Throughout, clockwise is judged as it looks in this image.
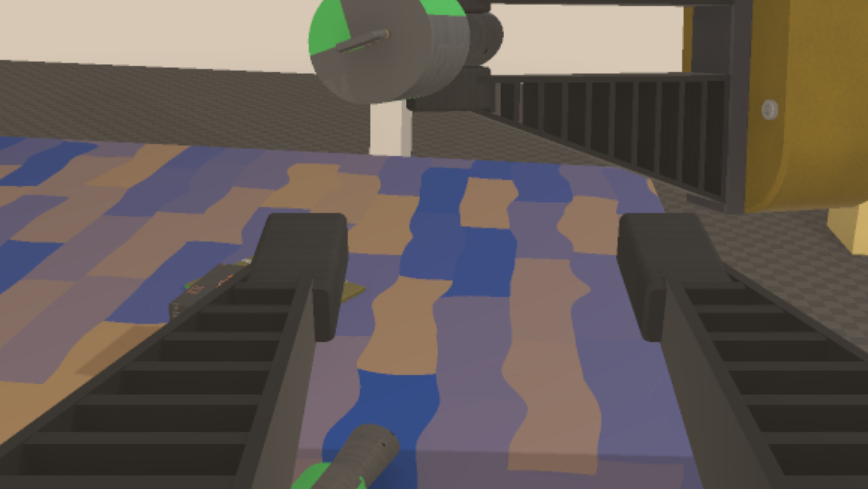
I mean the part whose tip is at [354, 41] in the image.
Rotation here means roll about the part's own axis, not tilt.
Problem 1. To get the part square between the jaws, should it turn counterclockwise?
No
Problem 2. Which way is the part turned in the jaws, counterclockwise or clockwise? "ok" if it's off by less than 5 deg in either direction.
Counterclockwise
